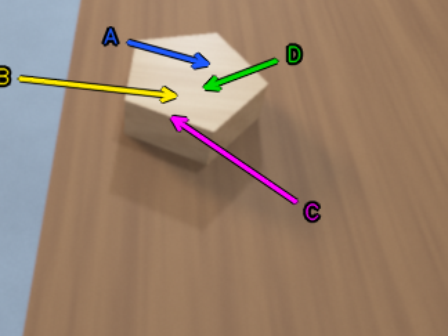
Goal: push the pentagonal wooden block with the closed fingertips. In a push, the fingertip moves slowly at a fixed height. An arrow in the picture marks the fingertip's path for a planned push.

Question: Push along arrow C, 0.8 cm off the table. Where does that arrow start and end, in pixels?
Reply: From [295, 201] to [173, 118]

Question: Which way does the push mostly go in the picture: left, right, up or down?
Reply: left

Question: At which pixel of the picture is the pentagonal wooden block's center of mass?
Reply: [189, 92]

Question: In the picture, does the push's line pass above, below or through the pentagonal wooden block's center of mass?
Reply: Below it

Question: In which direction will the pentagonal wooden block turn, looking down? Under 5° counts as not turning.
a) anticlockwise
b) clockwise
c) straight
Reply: b
